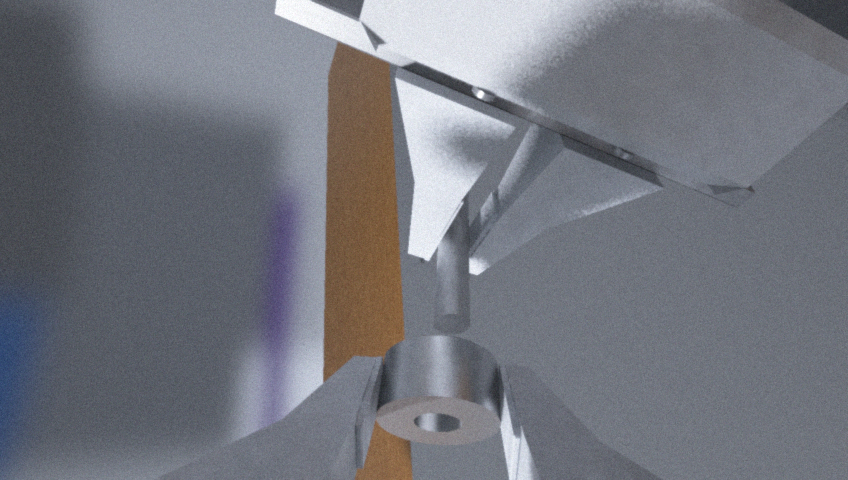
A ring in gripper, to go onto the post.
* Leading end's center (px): (440, 364)
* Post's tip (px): (451, 324)
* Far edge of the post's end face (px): (451, 334)
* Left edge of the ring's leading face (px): (384, 361)
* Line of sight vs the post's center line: 57°
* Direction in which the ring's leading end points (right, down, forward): [0.07, -0.72, 0.69]
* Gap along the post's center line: 8.1 mm
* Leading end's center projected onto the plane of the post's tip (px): (441, 337)
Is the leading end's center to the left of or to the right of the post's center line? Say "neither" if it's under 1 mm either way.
Left
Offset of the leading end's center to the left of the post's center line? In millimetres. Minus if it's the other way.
2.7
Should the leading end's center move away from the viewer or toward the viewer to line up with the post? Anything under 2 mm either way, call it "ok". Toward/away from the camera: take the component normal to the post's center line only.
Toward
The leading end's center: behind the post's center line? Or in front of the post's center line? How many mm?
6.6 mm behind
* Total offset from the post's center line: 7.1 mm
